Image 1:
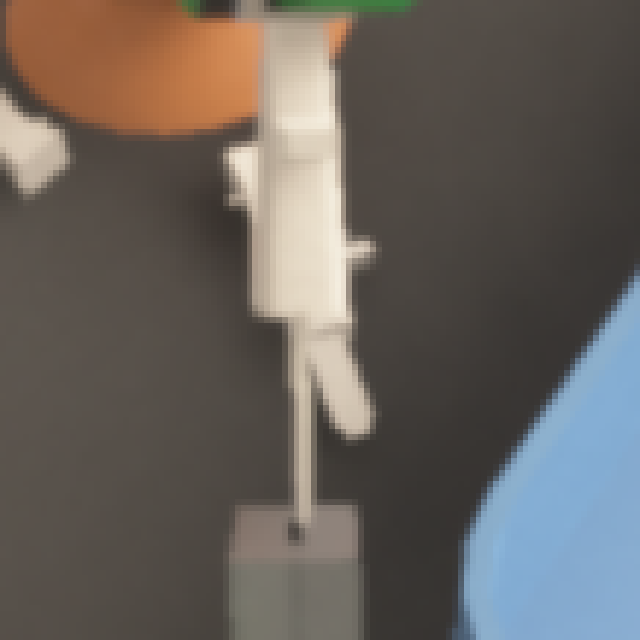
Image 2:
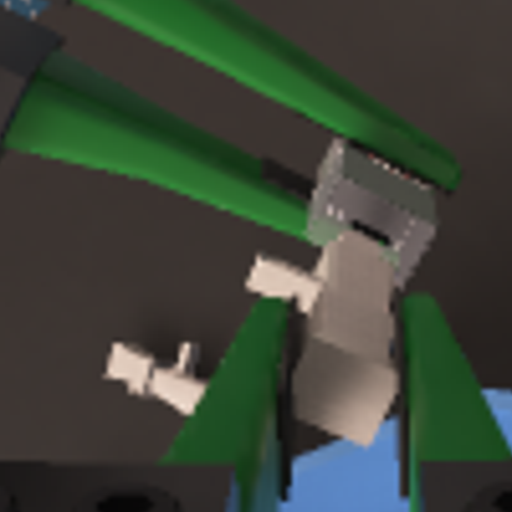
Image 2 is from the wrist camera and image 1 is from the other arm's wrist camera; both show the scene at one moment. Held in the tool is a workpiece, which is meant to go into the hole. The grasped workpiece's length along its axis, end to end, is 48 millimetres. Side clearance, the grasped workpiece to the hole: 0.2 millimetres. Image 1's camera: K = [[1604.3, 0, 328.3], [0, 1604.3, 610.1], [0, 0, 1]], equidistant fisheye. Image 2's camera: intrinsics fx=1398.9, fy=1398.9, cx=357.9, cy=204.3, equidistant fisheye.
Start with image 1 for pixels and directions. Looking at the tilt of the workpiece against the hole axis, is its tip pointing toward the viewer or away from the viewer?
away
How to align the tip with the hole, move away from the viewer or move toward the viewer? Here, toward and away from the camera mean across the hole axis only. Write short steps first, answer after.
Image 1: tip at [303, 523], hole at [295, 531]
Image 2: tip at [361, 236], hole at [371, 233]
Let g be the gap along the axis, d the offset away from image 1's camera, and s the offset to the right in image 1
s ≈ 0.6 mm
In image 1 it looks 0.6 mm out along the axis: 0.96 g + 0.29 d = 0.6
In image 2 it looks -1.1 mm across the axis (right is positive): 0.89 d - 0.45 s = -1.1
Solving: g = 0.9 mm, d = -0.9 mm
=> away
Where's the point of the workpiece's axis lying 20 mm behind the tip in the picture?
[297, 236]
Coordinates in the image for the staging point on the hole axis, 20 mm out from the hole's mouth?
[289, 247]
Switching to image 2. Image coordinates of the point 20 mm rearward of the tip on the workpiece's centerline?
[354, 289]
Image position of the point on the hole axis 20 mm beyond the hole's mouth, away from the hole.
[369, 288]
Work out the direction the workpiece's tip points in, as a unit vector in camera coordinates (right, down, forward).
[0.04, -0.25, 0.97]
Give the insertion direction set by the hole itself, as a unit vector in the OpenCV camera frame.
[0.02, -0.26, 0.96]
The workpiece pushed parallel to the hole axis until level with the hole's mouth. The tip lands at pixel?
[361, 233]
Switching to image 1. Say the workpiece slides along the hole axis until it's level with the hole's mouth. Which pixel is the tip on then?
[304, 535]
